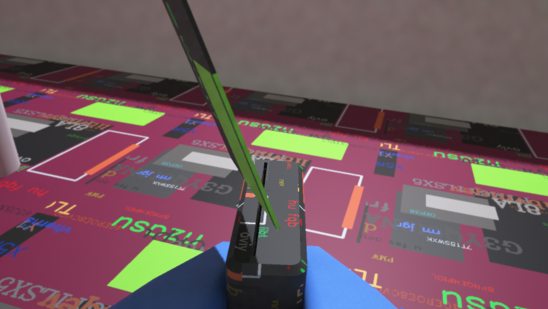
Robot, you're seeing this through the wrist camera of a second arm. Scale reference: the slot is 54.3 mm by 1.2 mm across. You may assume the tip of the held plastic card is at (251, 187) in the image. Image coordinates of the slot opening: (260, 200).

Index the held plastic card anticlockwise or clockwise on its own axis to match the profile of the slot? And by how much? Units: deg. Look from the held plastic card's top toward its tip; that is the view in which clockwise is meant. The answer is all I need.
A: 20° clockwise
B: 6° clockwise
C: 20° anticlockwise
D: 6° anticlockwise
A
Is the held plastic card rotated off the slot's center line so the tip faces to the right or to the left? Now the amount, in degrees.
Right, 21°
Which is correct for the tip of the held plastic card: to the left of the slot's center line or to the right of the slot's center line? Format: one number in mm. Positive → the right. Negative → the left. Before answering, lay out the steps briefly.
Tip at (251, 187), slot at (260, 200)
Gap along the axis ≈ 7.7 mm
Pushed straight in, it lands at (250, 209)
Its miss has a component of 9.6 px to the left
Scale that way ≈ 3.29 px/mm
Offset = 9.6 / 3.29 = 2.9 mm
=> -2.9
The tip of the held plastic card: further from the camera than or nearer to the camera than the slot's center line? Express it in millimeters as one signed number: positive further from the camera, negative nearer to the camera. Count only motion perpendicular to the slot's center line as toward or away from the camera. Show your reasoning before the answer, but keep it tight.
Tip at (251, 187), slot at (260, 200)
Gap along the axis ≈ 7.7 mm
Pushed straight in, it lands at (250, 209)
Its miss has a component of 9.6 px nearer to the camera
Scale that way ≈ 1.73 px/mm
Offset = 9.6 / 1.73 = 5.5 mm
=> -5.5
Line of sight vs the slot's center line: 59°
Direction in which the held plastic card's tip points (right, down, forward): [0.30, 0.84, 0.46]
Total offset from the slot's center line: 6.2 mm
